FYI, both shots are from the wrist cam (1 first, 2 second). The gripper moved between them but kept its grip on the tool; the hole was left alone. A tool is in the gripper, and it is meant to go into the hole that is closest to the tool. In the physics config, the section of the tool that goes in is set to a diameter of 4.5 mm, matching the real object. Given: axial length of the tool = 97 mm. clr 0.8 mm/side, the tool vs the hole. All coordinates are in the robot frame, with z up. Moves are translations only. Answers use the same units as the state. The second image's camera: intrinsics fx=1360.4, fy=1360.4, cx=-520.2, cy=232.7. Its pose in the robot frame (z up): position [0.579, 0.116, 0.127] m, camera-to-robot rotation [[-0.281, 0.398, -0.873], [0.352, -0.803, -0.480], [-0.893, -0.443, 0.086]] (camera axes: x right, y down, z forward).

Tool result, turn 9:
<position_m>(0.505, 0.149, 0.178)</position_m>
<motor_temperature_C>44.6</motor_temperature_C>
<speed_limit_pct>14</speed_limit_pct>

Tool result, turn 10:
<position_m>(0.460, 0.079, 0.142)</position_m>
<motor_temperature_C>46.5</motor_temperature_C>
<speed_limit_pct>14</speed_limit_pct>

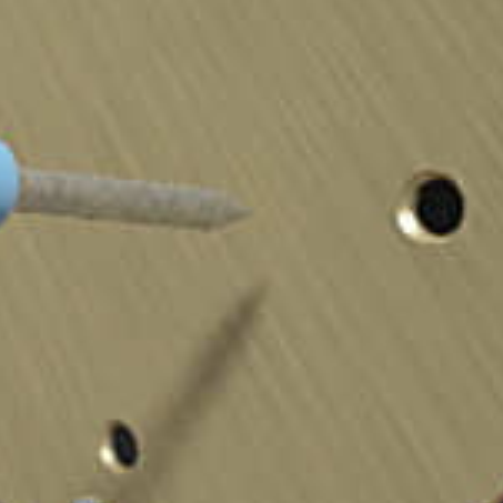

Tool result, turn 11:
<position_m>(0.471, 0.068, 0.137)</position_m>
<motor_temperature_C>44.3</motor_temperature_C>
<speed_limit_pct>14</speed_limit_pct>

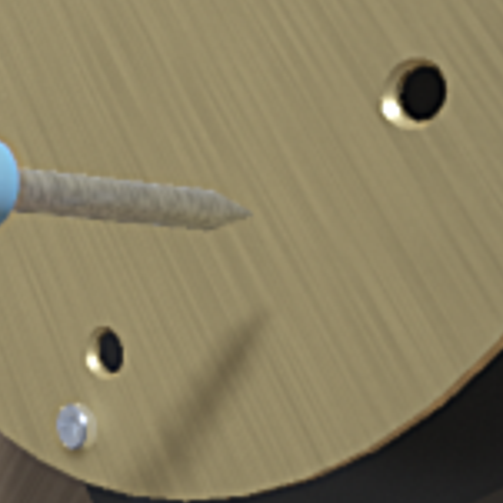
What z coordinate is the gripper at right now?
0.137
